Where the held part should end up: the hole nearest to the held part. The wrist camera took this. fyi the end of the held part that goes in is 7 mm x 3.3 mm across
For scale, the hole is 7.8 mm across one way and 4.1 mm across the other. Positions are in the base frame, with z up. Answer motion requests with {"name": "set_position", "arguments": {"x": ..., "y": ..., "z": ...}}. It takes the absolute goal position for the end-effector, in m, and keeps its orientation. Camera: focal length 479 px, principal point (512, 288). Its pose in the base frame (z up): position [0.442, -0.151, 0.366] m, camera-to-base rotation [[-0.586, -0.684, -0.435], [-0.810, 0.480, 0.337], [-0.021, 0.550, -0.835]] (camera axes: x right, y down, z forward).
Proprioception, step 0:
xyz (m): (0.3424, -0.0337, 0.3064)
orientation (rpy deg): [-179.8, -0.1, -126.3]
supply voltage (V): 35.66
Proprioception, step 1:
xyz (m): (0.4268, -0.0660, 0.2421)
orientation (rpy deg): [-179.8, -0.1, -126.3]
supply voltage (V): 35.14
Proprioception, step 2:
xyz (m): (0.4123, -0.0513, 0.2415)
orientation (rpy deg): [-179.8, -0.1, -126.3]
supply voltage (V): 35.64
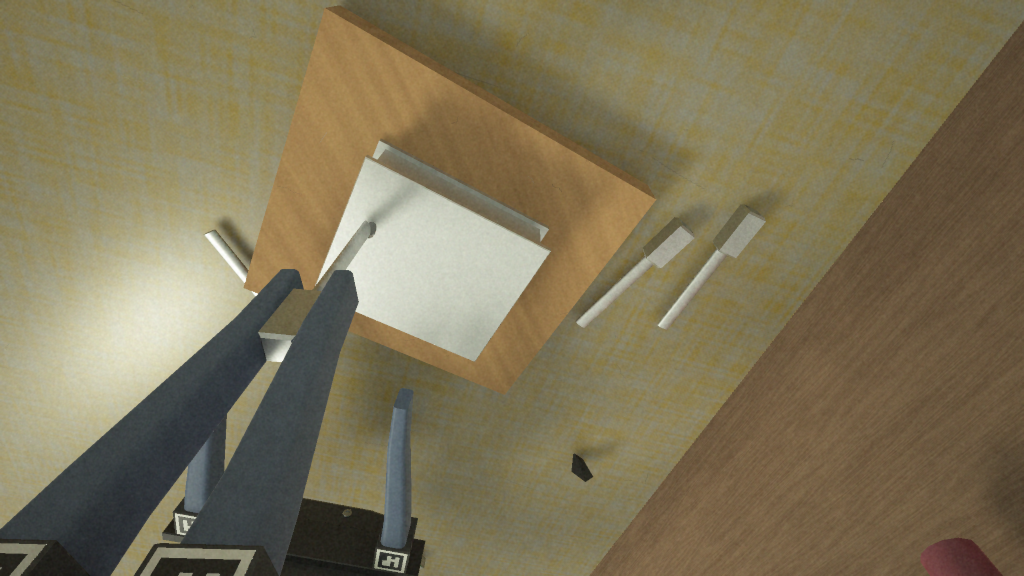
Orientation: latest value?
[-179.8, -0.1, -126.3]
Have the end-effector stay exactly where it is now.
{"name": "set_position", "arguments": {"x": 0.4123, "y": -0.0513, "z": 0.2415}}
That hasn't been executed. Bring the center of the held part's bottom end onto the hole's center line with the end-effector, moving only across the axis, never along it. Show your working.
Now at (0.4123, -0.0513, 0.2415)
Move by (-0.0018, 0.0006, 0.0000)
x: 0.4123 - 0.0018 = 0.4105
y: -0.0513 + 0.0006 = -0.0507
z: 0.2415 + 0.0000 = 0.2415
Answer: {"name": "set_position", "arguments": {"x": 0.4105, "y": -0.0507, "z": 0.2415}}
